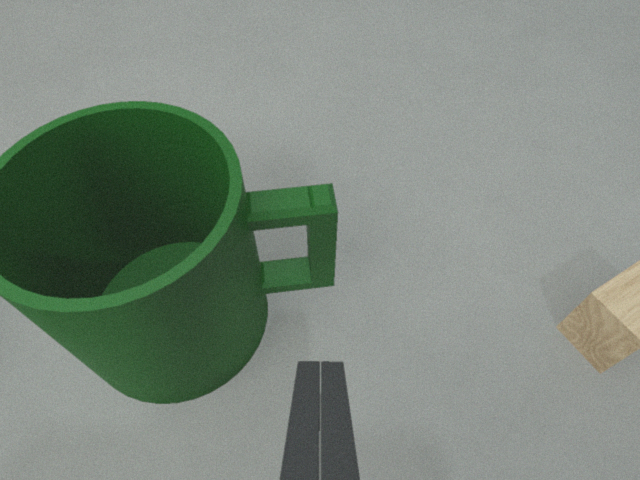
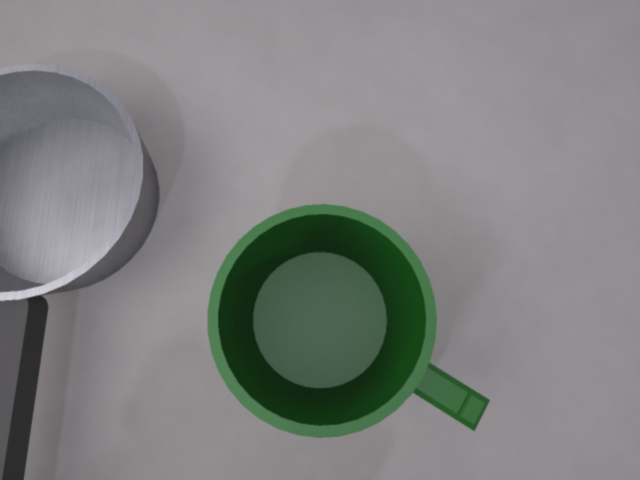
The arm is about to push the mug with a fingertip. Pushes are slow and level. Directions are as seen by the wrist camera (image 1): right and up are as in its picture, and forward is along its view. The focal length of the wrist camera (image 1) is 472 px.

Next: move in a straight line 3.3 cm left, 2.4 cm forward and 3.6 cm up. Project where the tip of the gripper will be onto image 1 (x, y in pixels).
[218, 250]

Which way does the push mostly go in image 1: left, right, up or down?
up

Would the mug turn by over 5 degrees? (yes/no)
yes

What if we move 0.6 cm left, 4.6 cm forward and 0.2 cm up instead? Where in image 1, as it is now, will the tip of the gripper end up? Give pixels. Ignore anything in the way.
[304, 338]

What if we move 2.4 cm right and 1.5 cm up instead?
[409, 329]

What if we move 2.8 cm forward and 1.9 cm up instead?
[320, 298]
